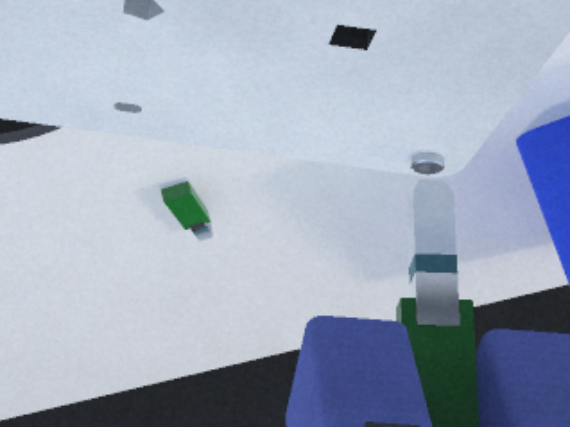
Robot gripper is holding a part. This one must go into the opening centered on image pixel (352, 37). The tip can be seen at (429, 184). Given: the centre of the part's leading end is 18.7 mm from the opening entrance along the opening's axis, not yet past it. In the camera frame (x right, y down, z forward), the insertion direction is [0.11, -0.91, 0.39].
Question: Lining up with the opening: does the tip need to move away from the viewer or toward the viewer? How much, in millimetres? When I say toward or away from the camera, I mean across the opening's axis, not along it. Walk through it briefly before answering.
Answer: Tip at (429, 184), opening at (352, 37)
Gap along the axis ≈ 18.7 mm
Pushed straight in, it lands at (433, 38)
Its miss has a component of 0.5 px toward the viewer
Scale that way ≈ 4.5 px/mm
Offset = 0.5 / 4.5 = 0.1 mm
Answer: Away, 0.1 mm
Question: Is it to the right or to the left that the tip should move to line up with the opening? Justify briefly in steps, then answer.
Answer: Tip at (429, 184), opening at (352, 37)
Gap along the axis ≈ 18.7 mm
Pushed straight in, it lands at (433, 38)
Its miss has a component of 80.8 px to the right
Scale that way ≈ 8.76 px/mm
Offset = 80.8 / 8.76 = 9.2 mm
Answer: Left
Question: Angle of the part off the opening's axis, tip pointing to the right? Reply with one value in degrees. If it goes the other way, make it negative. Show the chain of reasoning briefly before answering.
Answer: Tip at (429, 184)
20 mm back along its center line: (436, 361)
If it were straight, that would be at (425, 360)
The difference has a component of 10.9 px to the right
At about 9.91 px/mm, that's 10.9 / 9.91 = 1.1 mm
Its tail end leans asin(1.1 / 20) = 3° that way, so its tip points to the left
Answer: -3
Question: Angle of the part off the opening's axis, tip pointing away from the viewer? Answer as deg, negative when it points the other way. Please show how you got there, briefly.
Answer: Tip at (429, 184)
20 mm back along its center line: (436, 361)
If it were straight, that would be at (425, 360)
The difference has a component of 1.1 px away from the viewer
At about 2.83 px/mm, that's 1.1 / 2.83 = 0.4 mm
Its tail end leans asin(0.4 / 20) = 1° that way, so its tip points toward the viewer
Answer: -1
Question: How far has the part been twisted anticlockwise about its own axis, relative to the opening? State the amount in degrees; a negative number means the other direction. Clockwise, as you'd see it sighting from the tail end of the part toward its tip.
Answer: 7
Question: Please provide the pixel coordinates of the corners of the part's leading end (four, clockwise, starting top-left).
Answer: (419, 179), (443, 180), (439, 189), (415, 189)
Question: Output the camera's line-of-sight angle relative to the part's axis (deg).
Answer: 67 degrees
